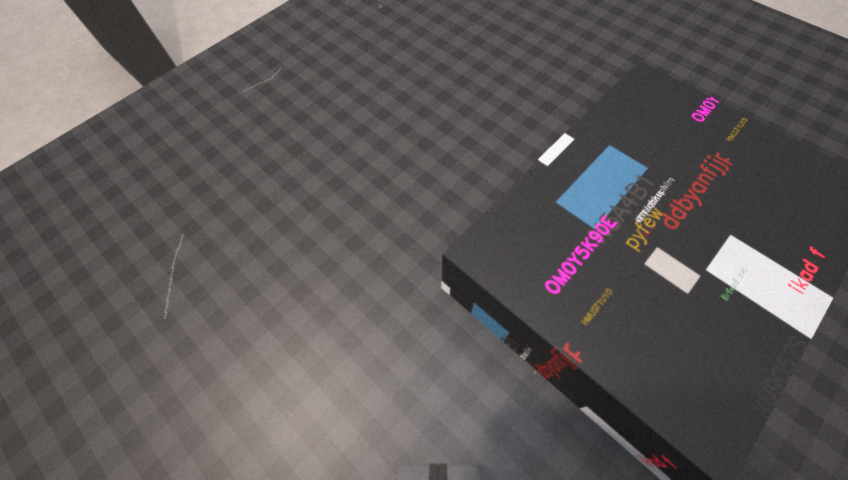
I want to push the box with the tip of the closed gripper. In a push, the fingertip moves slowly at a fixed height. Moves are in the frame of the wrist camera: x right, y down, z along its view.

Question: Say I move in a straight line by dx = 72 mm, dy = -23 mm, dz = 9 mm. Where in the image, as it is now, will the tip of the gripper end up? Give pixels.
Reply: (713, 362)

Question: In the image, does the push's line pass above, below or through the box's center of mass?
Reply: Below it

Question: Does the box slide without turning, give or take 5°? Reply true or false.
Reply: false
